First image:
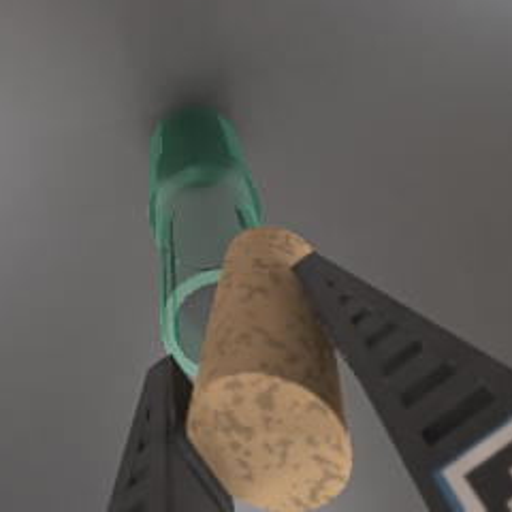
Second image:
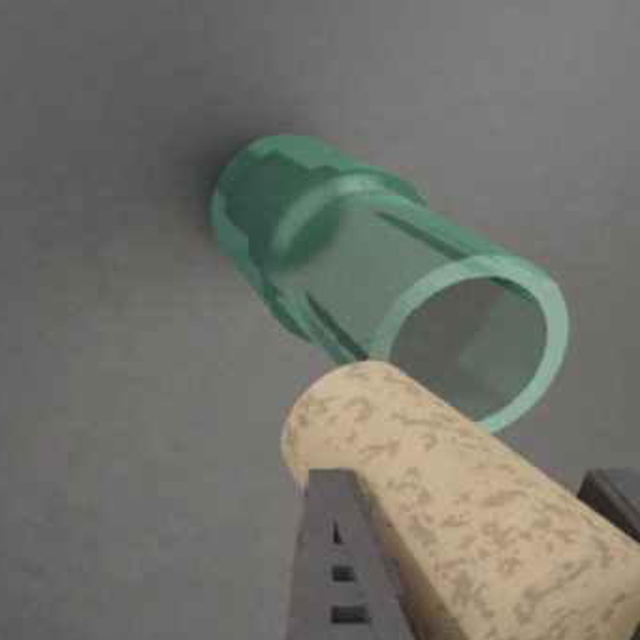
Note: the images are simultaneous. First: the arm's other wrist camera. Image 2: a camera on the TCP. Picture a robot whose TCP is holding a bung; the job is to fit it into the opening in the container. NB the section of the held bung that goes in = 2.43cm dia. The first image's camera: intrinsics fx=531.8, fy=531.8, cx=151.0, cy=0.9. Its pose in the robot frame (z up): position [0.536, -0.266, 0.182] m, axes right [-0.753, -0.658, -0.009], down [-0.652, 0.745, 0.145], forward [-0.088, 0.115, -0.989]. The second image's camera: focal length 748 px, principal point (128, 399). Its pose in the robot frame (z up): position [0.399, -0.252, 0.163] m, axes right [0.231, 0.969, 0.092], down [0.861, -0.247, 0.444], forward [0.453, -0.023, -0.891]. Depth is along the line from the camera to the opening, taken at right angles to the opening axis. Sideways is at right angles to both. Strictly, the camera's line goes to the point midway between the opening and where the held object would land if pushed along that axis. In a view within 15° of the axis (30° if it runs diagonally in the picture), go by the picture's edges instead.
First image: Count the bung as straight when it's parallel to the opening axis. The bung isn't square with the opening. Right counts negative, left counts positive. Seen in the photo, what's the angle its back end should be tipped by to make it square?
-13°

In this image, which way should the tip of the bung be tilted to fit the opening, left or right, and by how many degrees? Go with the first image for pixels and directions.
Left, 13 degrees

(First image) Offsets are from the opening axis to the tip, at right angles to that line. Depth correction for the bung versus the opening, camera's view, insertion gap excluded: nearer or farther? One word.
farther

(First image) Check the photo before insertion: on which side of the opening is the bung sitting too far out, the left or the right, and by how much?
The right, 14.5 mm
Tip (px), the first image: (271, 269)
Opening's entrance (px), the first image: (224, 327)
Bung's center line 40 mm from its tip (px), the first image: (266, 430)
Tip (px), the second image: (347, 425)
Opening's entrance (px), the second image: (467, 355)
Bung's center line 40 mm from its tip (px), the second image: (542, 623)
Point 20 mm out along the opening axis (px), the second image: (544, 415)
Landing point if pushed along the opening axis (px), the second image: (338, 413)
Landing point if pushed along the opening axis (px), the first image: (268, 258)
